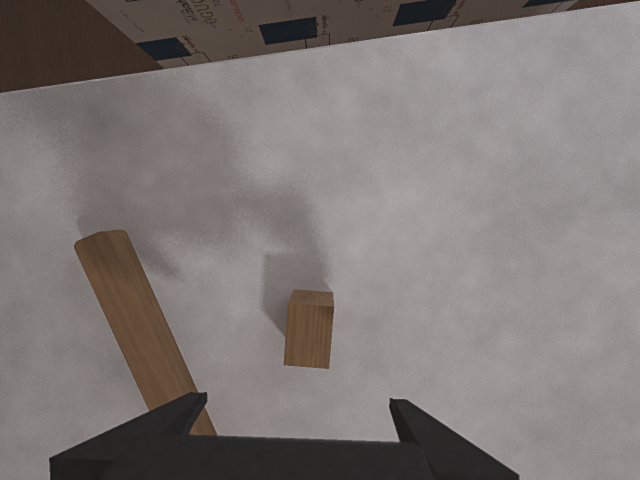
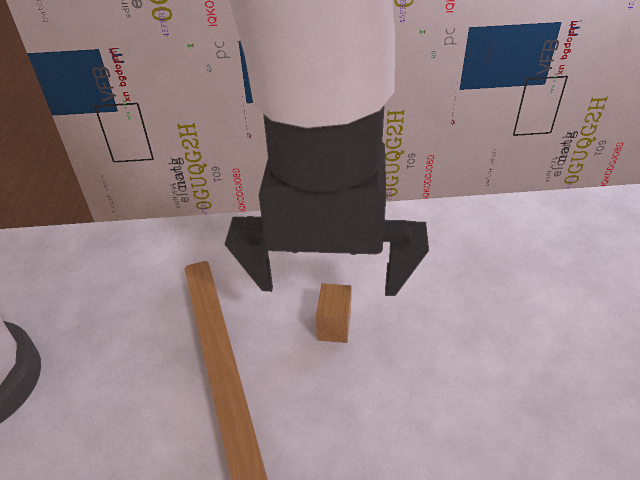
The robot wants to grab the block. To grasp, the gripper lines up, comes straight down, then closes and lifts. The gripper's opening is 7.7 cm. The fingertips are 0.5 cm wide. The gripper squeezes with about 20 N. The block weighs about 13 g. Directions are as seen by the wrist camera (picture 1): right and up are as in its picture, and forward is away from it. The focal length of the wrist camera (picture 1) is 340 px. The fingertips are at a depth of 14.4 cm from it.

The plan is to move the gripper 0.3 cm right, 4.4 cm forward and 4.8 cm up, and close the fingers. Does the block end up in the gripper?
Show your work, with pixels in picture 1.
Open fingertips: (239, 273) and (378, 277)
Their height above the table: 0.9 cm
Way in: clear.
Between the pads: nothing. They close 0.8 cm to the side of it.
Answer: No

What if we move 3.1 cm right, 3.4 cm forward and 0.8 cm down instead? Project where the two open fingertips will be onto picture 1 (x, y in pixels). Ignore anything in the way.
(288, 381) and (435, 386)

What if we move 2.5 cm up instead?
(207, 337) and (389, 342)
